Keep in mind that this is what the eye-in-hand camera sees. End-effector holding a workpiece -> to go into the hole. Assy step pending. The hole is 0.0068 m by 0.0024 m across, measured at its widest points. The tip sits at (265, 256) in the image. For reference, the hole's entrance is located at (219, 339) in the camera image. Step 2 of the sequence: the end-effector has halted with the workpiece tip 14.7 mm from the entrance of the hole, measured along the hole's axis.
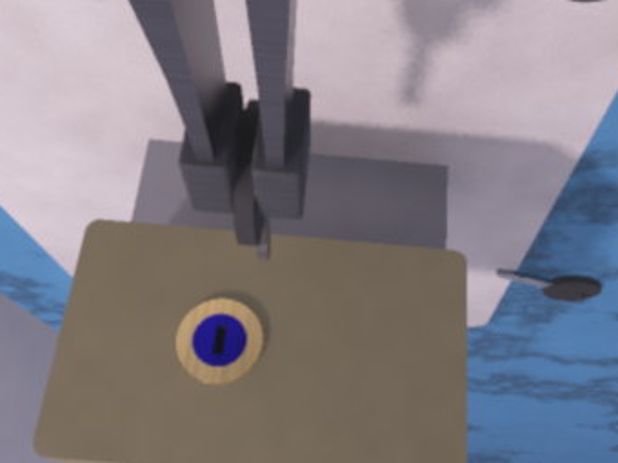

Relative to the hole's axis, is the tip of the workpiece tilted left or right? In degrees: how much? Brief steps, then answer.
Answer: Tip at (265, 256)
30 mm back along its center line: (257, 194)
If it were straight, that would be at (256, 194)
The difference has a component of 0.2 px right
At about 5.56 px/mm, that's 0.2 / 5.56 = 0.0 mm
Its back end leans asin(0.0 / 30) = 0° that way
Final answer: 0°
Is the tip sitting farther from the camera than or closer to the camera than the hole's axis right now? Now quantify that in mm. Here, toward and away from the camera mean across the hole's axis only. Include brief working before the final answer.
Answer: Tip at (265, 256), hole at (219, 339)
Gap along the axis ≈ 14.7 mm
Pushed straight in, it lands at (268, 279)
Its miss has a component of 46.4 px farther from the camera
Scale that way ≈ 4.11 px/mm
Offset = 46.4 / 4.11 = 11.3 mm
Final answer: Farther, 11.3 mm
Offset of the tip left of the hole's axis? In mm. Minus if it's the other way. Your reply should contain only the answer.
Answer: -14.1
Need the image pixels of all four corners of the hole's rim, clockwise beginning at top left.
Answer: (216, 325), (227, 326), (222, 354), (212, 354)
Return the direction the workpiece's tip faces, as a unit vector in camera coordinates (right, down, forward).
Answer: [-0.05, 0.42, 0.91]
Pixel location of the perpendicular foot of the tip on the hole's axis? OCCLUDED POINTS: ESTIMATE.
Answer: (212, 321)
